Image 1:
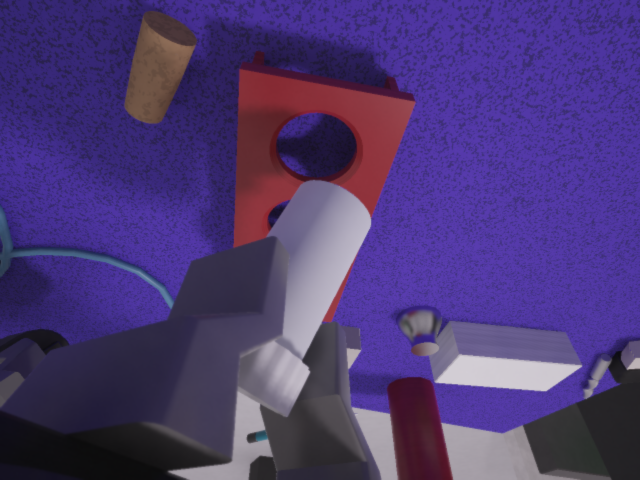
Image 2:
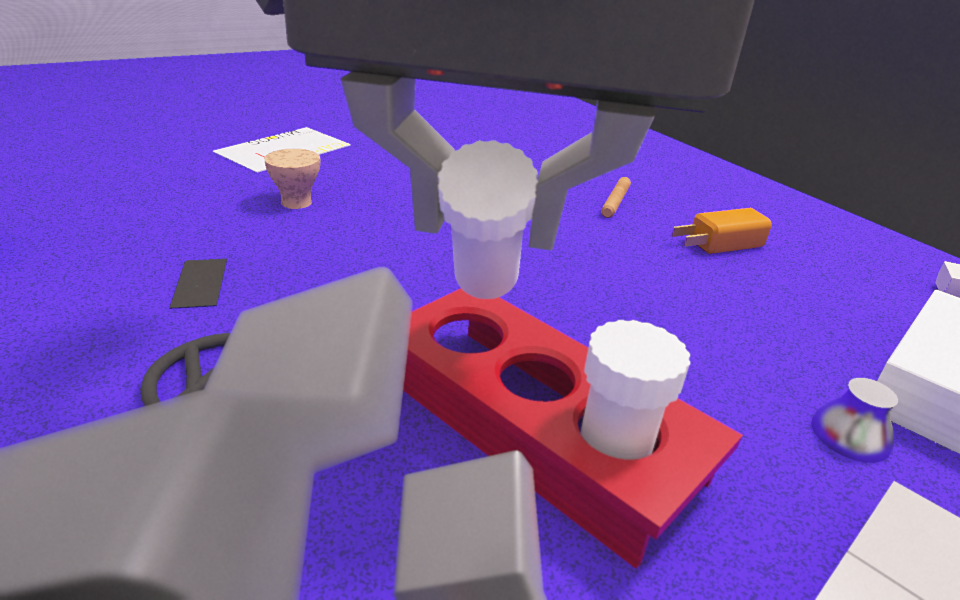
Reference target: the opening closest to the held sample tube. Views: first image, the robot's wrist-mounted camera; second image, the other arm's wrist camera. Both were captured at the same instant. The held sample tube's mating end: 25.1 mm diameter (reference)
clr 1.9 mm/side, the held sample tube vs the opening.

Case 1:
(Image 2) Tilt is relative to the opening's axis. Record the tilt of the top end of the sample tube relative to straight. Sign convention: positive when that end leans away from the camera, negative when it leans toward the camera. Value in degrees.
-30.1°
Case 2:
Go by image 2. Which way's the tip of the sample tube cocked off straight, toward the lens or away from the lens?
Away
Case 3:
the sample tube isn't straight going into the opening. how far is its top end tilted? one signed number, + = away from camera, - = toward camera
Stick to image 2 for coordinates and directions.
-30.1°
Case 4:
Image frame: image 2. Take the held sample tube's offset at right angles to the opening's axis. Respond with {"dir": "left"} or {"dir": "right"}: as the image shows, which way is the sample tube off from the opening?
{"dir": "right"}
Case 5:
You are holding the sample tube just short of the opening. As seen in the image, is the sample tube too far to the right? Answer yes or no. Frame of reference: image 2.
Yes
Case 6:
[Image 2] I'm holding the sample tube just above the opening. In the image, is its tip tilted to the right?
Yes
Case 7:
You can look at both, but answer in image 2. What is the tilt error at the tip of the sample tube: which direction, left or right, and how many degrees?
Right, 2.3°
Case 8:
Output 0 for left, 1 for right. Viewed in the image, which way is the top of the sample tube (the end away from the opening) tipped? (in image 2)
0
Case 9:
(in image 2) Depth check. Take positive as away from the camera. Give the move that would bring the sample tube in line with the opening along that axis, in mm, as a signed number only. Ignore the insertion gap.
-3.6
